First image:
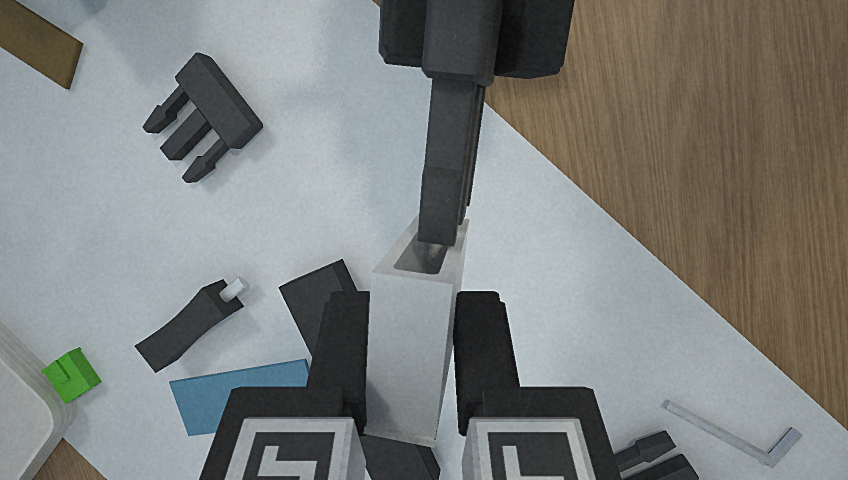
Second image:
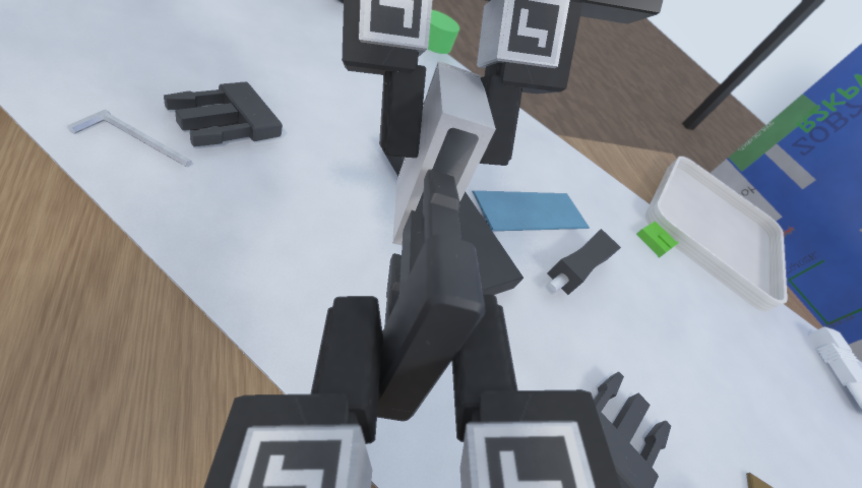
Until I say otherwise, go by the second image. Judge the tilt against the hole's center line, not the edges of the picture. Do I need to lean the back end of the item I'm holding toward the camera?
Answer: No.
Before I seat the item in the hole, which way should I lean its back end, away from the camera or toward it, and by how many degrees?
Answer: Away from the camera, by 3 degrees.
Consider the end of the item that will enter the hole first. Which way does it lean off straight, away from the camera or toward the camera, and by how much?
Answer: Away from the camera, 3°
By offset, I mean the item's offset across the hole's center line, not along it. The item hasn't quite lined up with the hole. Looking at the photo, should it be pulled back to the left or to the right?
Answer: It should be pulled back to the right.
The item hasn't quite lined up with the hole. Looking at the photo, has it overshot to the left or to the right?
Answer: It has overshot to the left.
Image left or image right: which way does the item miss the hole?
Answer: Image left
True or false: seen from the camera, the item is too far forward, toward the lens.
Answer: False
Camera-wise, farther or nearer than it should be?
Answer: Farther
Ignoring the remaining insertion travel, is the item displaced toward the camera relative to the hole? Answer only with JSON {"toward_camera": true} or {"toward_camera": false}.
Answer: {"toward_camera": false}
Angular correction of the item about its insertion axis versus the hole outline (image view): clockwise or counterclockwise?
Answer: counterclockwise
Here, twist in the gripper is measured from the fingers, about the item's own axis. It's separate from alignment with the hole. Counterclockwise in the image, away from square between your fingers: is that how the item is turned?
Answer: No
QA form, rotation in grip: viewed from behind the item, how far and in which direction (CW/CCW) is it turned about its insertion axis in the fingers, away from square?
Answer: 20° CW
